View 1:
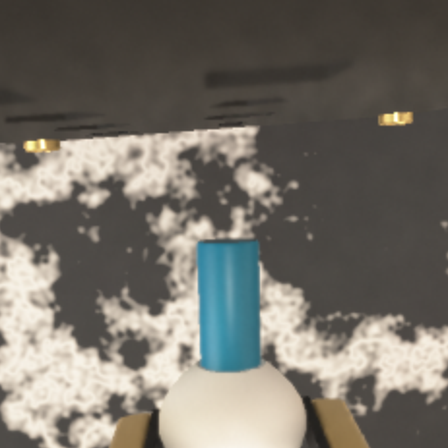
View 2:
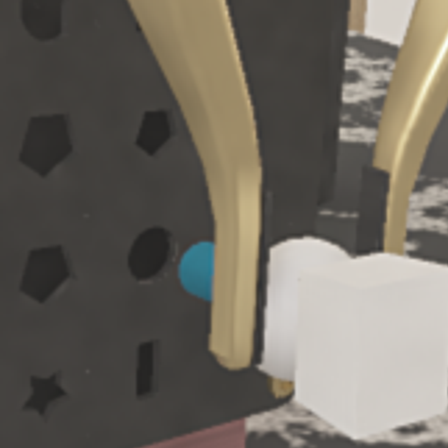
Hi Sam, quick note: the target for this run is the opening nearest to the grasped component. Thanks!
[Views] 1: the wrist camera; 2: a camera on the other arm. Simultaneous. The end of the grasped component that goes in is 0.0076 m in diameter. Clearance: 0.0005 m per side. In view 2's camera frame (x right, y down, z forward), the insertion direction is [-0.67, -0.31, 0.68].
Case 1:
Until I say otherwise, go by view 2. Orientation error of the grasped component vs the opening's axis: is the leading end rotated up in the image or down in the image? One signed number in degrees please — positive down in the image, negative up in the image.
1

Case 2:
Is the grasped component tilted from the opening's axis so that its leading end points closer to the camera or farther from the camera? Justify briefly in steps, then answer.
If it were straight, the grasped component would be seen about 42° from end-on
It's seen about 38° from end-on
Its rear end leans 42 - 38 = 4° closer to the camera, so its leading end points farther from the camera
Final answer: Farther

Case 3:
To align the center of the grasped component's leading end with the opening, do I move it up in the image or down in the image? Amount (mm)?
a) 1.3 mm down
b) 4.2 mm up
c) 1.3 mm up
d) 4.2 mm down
a

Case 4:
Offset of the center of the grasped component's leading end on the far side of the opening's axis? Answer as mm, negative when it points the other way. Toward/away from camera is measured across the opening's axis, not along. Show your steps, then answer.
View 2: leading end at [200, 267], opening at [152, 255]
View 1: leading end at [227, 240], opening at [239, 116]
Let g be the gap along the axis, d the offset away from view 2's camera, and s the offset downward in view 2
s ≈ -1.3 mm
In view 2 it looks 6.8 mm out along the axis: 0.65 g + 0.76 d = 6.8
In view 1 it looks 14.7 mm out along the axis: 1.0 g + 0.03 d + 0.05 s = 14.7
Solving: g = 14.9 mm, d = -3.8 mm
Final answer: -3.8
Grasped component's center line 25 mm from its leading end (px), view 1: [232, 435]
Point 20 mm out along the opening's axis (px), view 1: [250, 274]
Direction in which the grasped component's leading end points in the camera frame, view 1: [-0.03, -0.99, -0.13]
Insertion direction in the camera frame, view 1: [-0.08, -0.98, -0.18]
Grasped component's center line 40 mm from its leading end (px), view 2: [390, 346]
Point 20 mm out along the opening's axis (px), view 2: [236, 294]
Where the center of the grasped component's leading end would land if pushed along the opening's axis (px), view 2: [138, 239]
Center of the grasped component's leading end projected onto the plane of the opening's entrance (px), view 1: [218, 116]
